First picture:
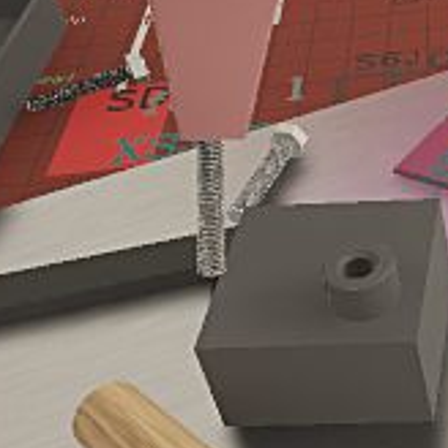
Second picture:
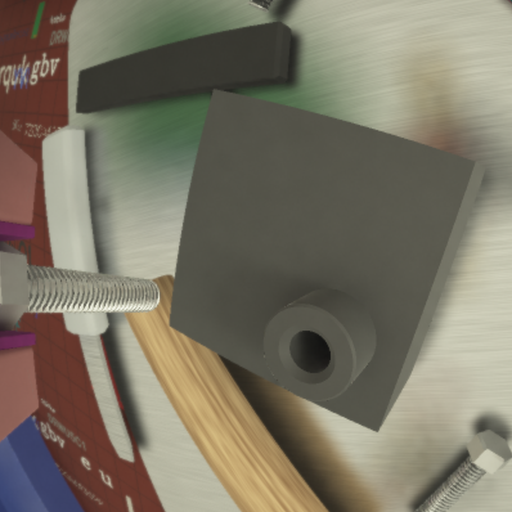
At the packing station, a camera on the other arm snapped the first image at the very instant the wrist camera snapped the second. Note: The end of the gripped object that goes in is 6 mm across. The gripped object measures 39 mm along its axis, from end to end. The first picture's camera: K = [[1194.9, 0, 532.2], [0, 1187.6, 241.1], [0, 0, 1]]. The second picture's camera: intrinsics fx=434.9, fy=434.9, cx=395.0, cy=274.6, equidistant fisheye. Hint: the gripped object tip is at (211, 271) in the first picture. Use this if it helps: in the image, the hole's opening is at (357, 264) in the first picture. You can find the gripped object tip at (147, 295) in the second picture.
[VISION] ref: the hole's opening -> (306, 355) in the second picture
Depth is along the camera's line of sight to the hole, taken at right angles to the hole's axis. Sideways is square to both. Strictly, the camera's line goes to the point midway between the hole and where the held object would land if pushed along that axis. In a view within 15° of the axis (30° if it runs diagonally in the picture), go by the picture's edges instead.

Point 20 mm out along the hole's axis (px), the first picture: (339, 194)
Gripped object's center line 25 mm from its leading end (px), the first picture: (210, 164)
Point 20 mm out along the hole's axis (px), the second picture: (231, 416)
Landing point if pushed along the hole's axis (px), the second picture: (155, 293)
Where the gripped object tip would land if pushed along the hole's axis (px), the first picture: (213, 277)

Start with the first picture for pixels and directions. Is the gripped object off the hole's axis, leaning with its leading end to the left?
Yes

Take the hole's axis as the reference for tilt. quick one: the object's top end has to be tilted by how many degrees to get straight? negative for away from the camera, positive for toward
+15°

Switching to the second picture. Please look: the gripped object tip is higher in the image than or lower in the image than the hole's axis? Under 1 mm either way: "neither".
Higher

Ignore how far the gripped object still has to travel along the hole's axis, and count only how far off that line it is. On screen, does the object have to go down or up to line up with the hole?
Down
